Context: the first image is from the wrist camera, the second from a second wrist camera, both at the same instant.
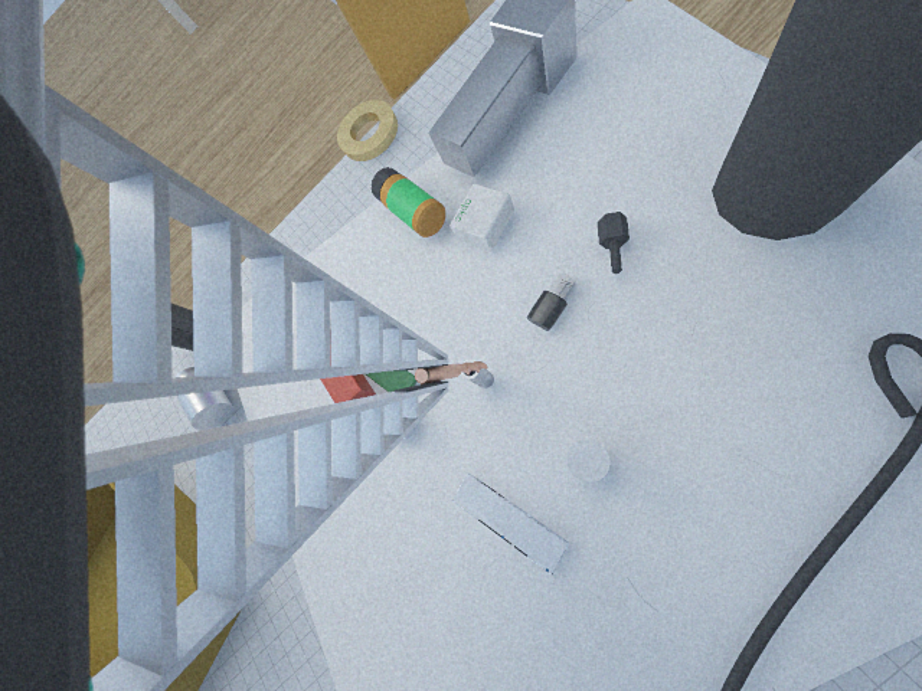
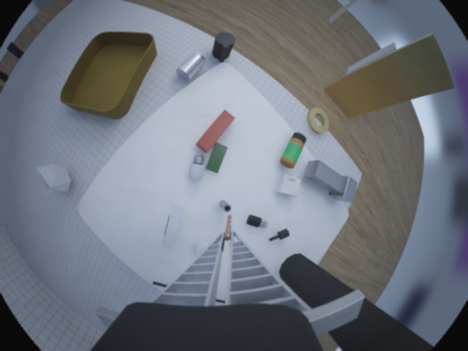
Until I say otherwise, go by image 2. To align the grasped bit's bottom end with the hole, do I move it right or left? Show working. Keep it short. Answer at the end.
Leading end at [230, 216], hole at [227, 208]
Gap along the axis ≈ 7.4 mm
Pushed straight in, it lands at [228, 215]
Its miss has a component of 1.5 px right
Scale that way ≈ 0.69 px/mm
Offset = 1.5 / 0.69 = 2.2 mm
Answer: Left
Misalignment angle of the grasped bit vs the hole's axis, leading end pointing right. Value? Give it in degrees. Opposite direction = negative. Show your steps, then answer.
Leading end at [230, 216]
50 mm back along its center line: [228, 228]
If it were straight, that would be at [239, 227]
The difference has a component of 11.2 px left
At about 0.89 px/mm, that's 11.2 / 0.89 = 12.6 mm
Its rear end leans asin(12.6 / 50) = 15° that way, so its leading end points right
Answer: 15
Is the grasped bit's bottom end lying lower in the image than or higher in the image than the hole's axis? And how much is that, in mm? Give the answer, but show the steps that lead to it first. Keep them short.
Leading end at [230, 216], hole at [227, 208]
Gap along the axis ≈ 7.4 mm
Pushed straight in, it lands at [228, 215]
Its miss has a component of 6.8 px down in the image
Scale that way ≈ 0.68 px/mm
Offset = 6.8 / 0.68 = 10.0 mm
Answer: Lower, 10.0 mm
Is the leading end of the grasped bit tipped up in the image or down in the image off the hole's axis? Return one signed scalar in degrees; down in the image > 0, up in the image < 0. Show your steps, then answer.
Leading end at [230, 216]
50 mm back along its center line: [228, 228]
If it were straight, that would be at [239, 227]
The difference has a component of 0.5 px down in the image
At about 0.85 px/mm, that's 0.5 / 0.85 = 0.6 mm
Its rear end leans asin(0.6 / 50) = 1° that way, so its leading end points up in the image
Answer: -1
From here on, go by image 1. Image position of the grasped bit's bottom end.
[483, 366]
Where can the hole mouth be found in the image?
[469, 369]
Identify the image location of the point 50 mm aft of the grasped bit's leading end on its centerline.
[449, 371]
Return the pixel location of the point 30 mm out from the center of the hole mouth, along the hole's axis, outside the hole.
[452, 357]
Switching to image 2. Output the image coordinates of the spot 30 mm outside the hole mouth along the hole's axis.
[232, 213]
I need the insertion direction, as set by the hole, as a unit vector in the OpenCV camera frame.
[-0.25, 0.01, 0.97]
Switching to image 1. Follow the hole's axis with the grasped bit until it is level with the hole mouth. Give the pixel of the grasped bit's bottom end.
[486, 368]
